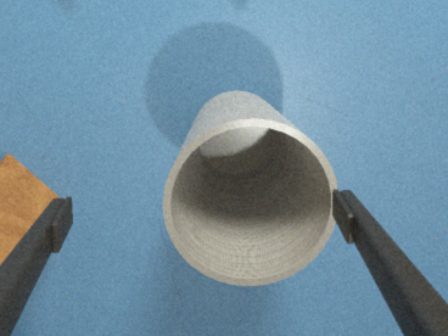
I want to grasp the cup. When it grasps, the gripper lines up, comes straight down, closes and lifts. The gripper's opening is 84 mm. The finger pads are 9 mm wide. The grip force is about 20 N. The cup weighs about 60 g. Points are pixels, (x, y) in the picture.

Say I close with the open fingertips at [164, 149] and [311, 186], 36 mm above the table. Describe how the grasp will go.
It's held firmly, and lifts cleanly.
